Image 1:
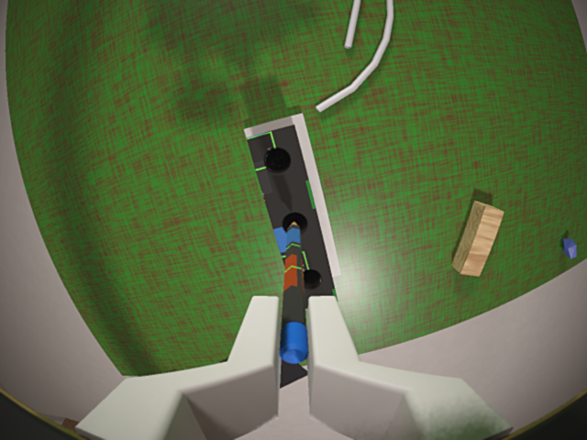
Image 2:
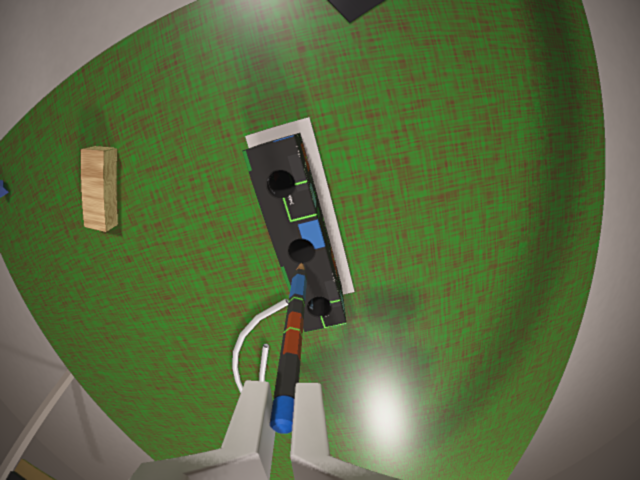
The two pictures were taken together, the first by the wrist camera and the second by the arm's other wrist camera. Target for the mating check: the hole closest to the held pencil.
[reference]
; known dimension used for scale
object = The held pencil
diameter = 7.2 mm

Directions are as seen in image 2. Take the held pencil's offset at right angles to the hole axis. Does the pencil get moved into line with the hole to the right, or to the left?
left
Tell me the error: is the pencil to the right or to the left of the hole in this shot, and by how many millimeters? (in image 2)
To the right, 1 millimeter
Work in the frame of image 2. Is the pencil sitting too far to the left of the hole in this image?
No
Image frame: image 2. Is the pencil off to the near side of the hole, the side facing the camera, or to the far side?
far
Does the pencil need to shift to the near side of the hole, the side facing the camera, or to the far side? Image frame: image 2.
near
